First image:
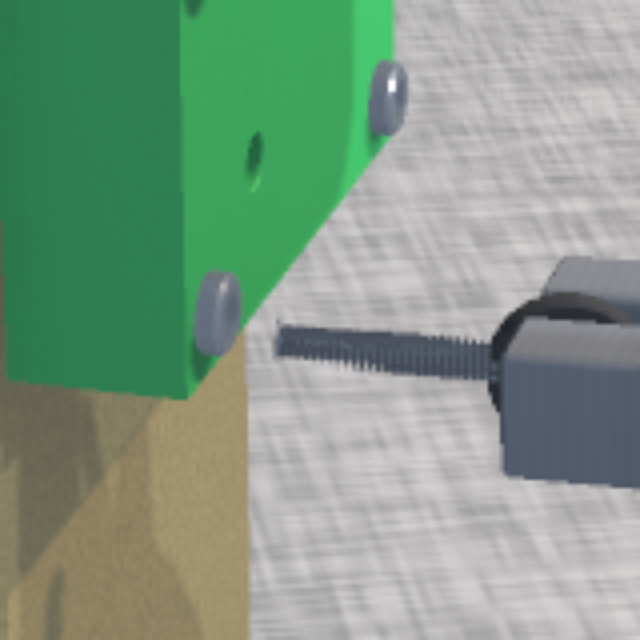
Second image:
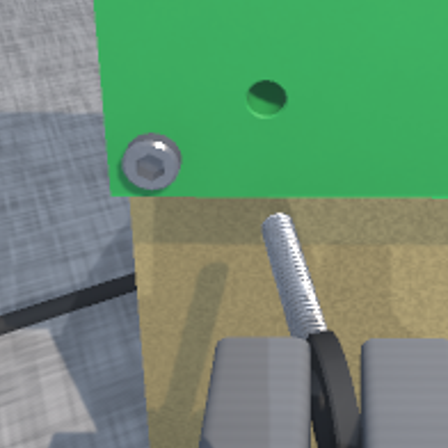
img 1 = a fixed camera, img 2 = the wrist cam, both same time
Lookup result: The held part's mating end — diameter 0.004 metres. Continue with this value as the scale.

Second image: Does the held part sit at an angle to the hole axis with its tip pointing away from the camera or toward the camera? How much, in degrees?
5 degrees toward
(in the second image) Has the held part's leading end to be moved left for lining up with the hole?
yes
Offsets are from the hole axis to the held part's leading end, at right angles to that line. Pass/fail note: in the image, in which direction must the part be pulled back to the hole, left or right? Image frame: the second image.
Left
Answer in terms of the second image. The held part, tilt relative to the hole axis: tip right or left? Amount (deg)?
17 degrees left
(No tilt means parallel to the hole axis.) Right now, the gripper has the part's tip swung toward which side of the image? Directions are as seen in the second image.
Left
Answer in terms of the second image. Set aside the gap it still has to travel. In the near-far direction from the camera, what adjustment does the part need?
Move it nearer the camera.
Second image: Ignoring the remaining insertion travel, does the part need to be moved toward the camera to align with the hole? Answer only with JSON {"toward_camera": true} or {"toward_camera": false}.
{"toward_camera": true}
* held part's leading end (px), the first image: (275, 340)
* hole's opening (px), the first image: (255, 162)
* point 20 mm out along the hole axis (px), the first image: (488, 186)
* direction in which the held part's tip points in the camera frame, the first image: [-0.99, -0.11, -0.08]
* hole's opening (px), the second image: (266, 99)
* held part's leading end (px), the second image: (276, 225)
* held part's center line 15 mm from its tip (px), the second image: (307, 326)
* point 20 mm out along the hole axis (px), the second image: (250, 206)
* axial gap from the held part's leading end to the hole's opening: 1.3 mm
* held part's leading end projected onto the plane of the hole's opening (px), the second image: (277, 218)
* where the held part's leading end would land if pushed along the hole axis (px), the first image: (261, 338)
